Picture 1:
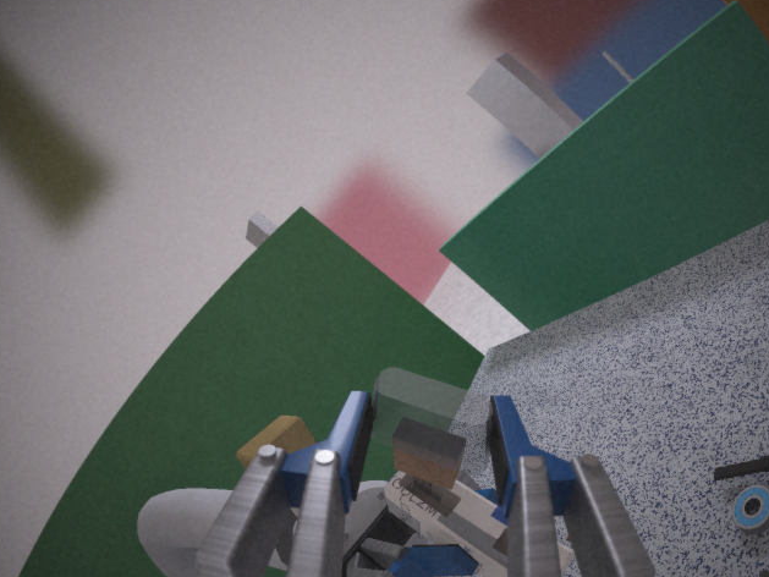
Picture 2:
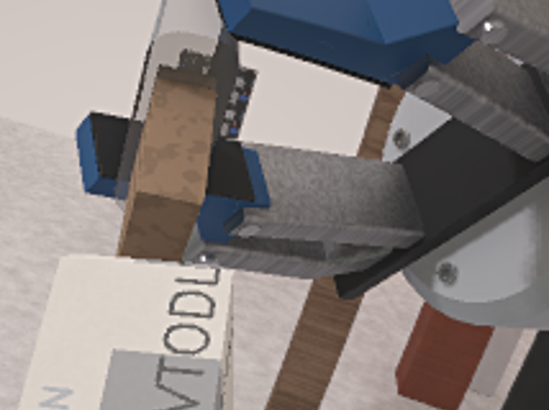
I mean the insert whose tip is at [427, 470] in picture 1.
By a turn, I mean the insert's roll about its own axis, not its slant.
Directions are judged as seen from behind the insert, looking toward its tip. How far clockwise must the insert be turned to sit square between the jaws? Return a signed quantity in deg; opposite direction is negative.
-20
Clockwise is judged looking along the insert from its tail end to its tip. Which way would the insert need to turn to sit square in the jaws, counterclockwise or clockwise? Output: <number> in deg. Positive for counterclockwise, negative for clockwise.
20
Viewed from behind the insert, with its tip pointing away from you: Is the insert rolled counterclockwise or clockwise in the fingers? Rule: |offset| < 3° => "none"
clockwise
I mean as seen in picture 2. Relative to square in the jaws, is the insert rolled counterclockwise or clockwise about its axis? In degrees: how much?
counterclockwise, 20°
